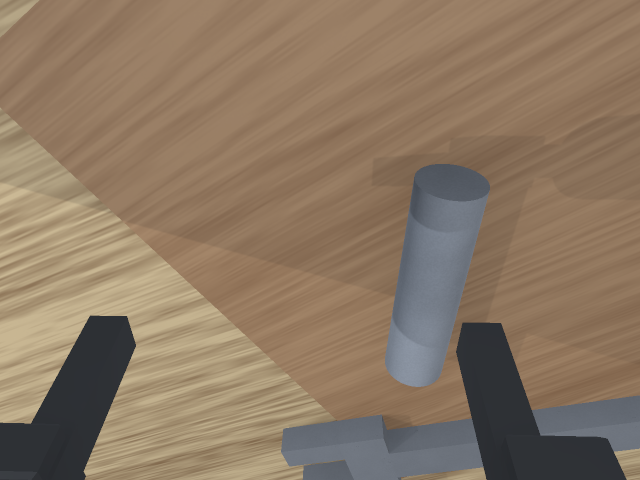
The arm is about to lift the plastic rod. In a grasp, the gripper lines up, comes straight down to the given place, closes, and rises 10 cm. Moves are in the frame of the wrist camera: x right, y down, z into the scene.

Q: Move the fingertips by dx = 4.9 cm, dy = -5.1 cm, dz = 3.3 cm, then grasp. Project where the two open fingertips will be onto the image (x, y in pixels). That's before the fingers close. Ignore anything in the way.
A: [318, 156] and [582, 159]

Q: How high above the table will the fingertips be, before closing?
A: 1.6 cm

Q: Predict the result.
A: The fingers miss it, and close on air.

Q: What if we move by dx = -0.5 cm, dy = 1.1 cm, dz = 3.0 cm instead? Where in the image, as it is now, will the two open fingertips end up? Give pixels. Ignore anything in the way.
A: [151, 346] and [418, 352]

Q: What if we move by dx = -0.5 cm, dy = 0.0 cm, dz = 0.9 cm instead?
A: [127, 323] and [432, 329]

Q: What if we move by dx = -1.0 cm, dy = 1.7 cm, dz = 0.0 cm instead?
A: [95, 393] and [421, 400]

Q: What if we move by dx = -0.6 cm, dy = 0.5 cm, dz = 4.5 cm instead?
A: [161, 321] and [406, 326]

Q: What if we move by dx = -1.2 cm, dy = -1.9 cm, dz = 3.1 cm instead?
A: [130, 254] and [395, 258]

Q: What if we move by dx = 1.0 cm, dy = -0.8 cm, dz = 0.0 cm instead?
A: [169, 298] and [496, 303]

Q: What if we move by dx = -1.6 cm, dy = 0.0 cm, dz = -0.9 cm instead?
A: [56, 336] and [404, 343]
